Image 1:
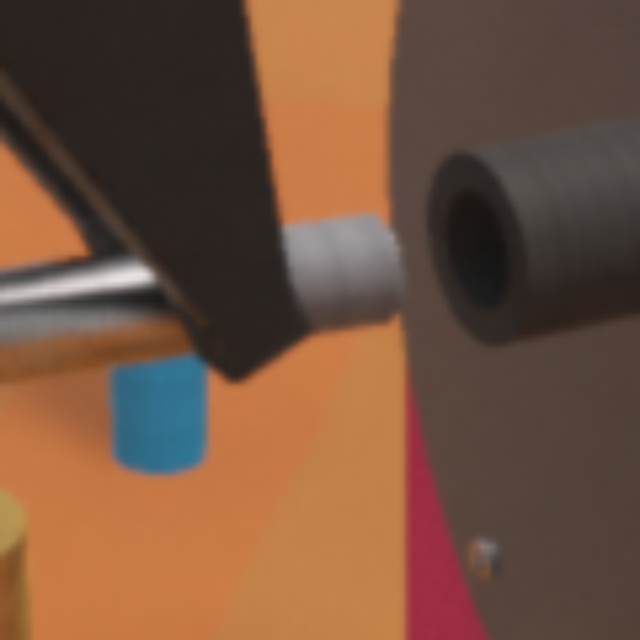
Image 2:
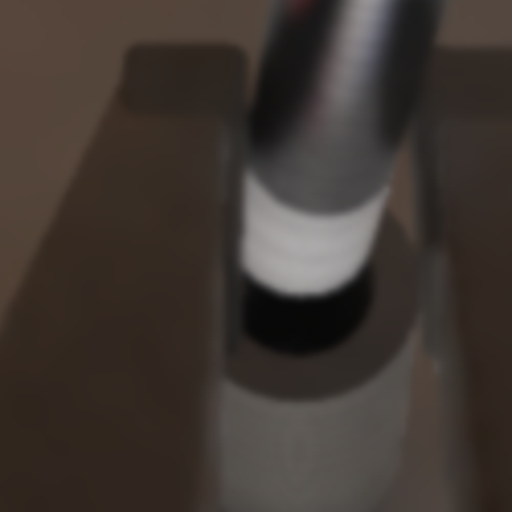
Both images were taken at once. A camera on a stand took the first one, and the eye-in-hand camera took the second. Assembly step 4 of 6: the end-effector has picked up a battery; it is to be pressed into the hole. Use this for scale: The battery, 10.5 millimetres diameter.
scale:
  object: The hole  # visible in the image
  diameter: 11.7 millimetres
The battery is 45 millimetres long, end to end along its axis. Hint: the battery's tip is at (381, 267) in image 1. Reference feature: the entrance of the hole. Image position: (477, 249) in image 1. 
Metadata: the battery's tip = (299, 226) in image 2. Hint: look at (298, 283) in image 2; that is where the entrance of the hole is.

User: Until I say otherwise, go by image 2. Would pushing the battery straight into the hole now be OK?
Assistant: Not yet. Tilt the battery's back end 6 degrees left, pivoting on its tip. Then slide it straight in.
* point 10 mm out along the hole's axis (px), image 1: (384, 268)
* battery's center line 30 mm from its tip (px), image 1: (79, 314)
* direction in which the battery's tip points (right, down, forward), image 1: [0.94, -0.11, 0.32]
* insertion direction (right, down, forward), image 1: [0.90, -0.14, 0.41]
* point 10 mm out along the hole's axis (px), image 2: (299, 226)
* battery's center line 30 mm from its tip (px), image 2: (351, 24)
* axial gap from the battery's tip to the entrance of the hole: 10 mm
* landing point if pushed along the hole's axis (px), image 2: (298, 284)
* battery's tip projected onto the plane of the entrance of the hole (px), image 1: (477, 248)
